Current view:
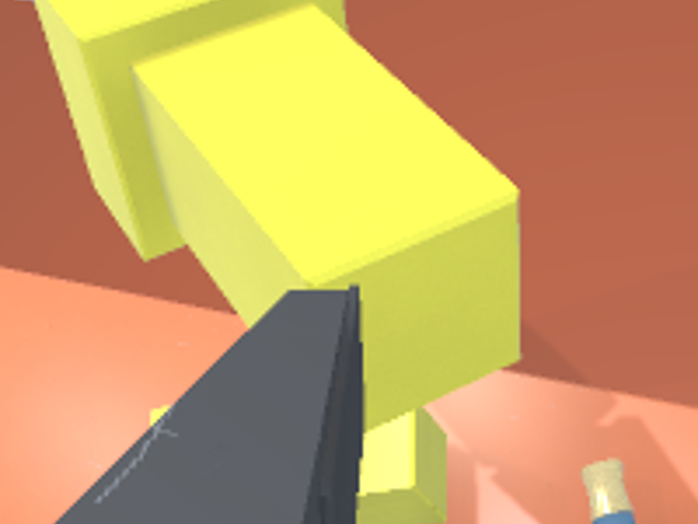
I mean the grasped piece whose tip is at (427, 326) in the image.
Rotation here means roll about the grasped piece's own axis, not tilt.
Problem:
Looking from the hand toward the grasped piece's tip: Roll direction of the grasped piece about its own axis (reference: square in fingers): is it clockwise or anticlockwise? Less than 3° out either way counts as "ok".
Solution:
Anticlockwise
